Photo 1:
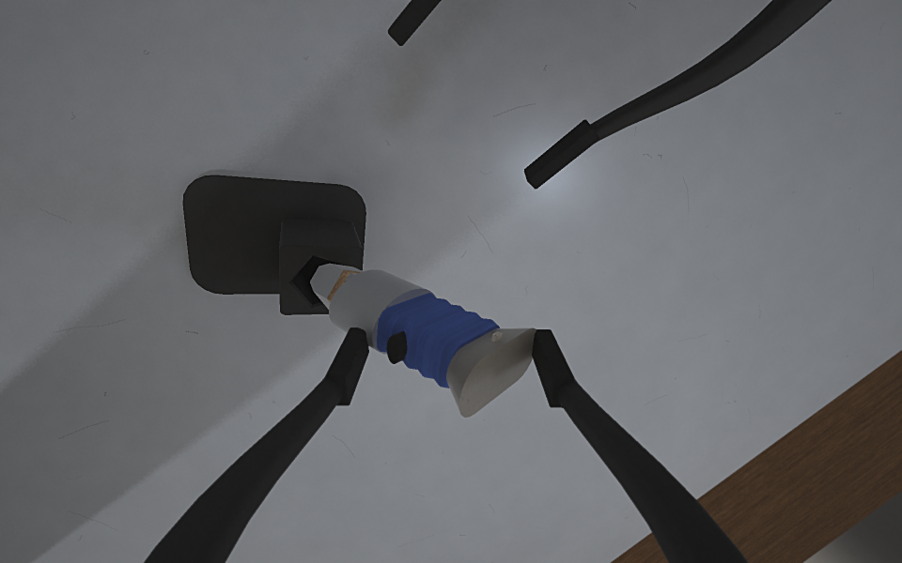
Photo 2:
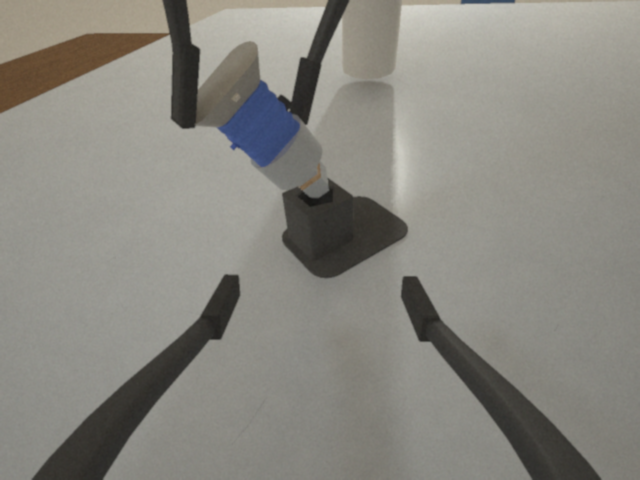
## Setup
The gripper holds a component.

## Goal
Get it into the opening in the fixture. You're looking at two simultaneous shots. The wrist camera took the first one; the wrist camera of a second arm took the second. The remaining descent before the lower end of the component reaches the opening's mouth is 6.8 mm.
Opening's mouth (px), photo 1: (321, 281)
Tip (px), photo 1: (322, 278)
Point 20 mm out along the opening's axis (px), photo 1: (324, 305)
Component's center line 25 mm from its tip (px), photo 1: (366, 300)
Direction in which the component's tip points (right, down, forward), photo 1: [-0.78, -0.31, 0.55]
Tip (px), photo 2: (320, 188)
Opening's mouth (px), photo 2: (317, 194)
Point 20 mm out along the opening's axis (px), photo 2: (314, 164)
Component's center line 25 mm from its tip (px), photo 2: (297, 164)
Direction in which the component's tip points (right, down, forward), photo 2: [0.47, 0.37, 0.80]
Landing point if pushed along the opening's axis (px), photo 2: (321, 198)
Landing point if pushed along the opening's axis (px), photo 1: (321, 271)

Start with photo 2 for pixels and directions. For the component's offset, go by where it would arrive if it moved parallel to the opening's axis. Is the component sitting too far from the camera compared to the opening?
No

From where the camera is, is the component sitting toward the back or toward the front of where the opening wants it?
front

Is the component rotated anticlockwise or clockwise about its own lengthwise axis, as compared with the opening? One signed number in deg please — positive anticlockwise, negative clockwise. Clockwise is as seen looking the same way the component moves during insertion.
-0.3

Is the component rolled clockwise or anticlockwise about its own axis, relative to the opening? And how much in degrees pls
0.3° clockwise

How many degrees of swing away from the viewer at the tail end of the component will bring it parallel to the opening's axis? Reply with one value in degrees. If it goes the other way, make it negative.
21.7

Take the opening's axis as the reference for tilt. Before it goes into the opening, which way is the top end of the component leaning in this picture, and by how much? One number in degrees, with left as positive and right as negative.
25.9°

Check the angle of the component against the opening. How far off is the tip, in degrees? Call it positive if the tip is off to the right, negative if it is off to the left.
+25.9°

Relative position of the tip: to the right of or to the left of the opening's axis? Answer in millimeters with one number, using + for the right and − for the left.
2.4

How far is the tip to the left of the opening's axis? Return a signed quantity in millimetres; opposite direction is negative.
-2.4

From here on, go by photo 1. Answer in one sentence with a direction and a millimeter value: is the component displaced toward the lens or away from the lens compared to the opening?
It is displaced 4.5 mm toward the lens.

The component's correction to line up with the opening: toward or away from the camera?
Away

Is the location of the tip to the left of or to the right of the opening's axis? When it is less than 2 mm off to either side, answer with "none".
none
